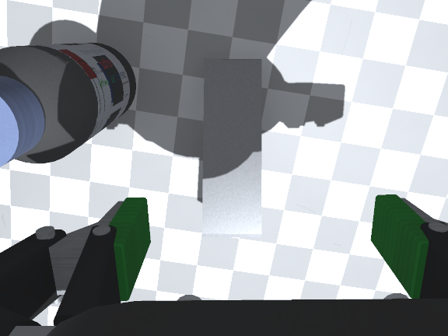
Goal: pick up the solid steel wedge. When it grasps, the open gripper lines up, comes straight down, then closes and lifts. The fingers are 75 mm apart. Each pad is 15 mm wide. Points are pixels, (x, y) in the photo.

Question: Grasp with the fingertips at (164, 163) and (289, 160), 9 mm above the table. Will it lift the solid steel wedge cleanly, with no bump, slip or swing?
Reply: Yes.
